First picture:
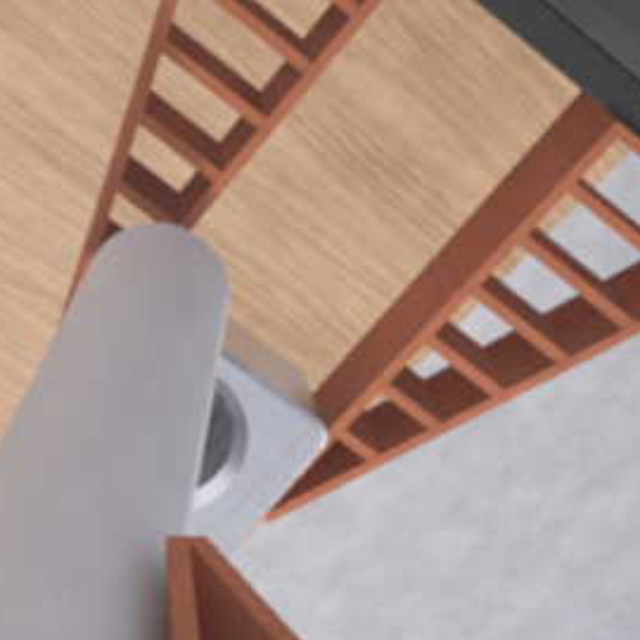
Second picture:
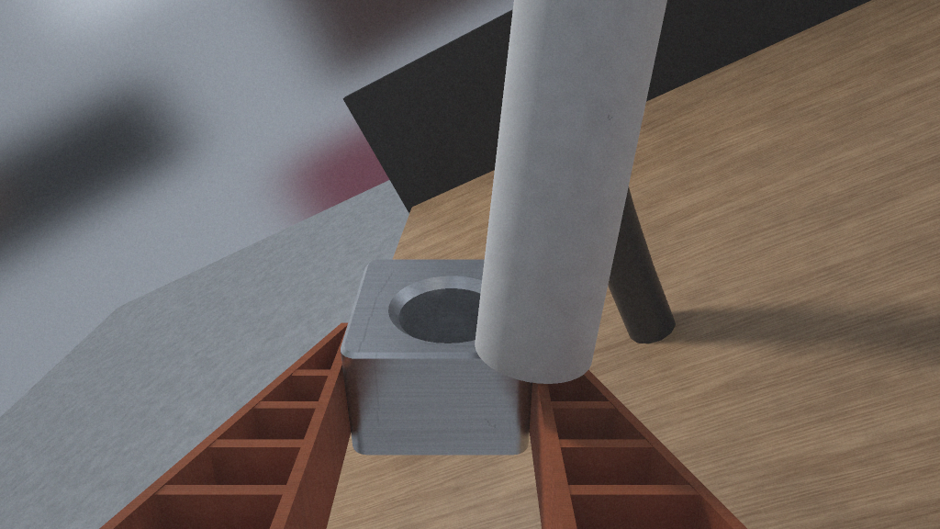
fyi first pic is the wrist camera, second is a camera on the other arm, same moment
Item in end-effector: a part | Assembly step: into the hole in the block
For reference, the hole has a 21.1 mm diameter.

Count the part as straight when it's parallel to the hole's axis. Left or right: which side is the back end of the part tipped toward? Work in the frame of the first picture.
Left
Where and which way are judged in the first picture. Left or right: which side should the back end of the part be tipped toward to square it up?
Right
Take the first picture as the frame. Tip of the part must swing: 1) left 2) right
1
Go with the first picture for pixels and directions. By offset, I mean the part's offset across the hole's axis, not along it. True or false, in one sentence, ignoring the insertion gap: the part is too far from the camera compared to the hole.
False, it is not too far from the camera.
